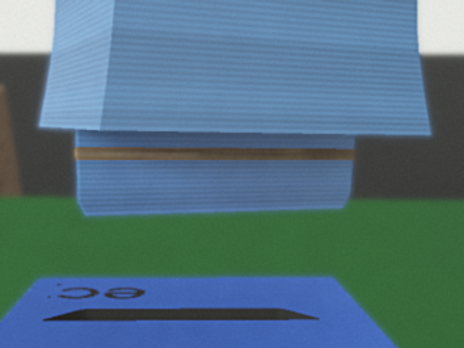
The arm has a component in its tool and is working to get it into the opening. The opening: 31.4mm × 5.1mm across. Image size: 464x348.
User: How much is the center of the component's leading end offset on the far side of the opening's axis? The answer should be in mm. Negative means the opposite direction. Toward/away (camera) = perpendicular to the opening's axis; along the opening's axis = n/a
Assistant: -2
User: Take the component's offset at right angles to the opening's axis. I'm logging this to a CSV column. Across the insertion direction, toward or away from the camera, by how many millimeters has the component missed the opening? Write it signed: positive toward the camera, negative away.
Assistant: 2
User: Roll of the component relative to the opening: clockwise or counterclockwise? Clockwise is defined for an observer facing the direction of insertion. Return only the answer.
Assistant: counterclockwise
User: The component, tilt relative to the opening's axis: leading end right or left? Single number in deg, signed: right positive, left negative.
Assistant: -1
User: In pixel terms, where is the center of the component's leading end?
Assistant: [215, 209]
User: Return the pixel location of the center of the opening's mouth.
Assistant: [181, 314]
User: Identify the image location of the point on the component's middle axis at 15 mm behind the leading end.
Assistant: [219, 60]
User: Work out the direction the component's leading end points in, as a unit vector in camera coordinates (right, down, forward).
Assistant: [-0.02, 0.96, 0.29]
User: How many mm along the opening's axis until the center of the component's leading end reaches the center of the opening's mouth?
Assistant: 12 mm
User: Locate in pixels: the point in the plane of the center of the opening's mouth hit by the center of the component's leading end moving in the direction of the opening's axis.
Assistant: [214, 318]
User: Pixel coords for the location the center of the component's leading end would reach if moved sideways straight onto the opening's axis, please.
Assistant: [180, 207]
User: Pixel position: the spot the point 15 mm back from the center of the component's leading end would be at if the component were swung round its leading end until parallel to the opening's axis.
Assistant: [216, 59]
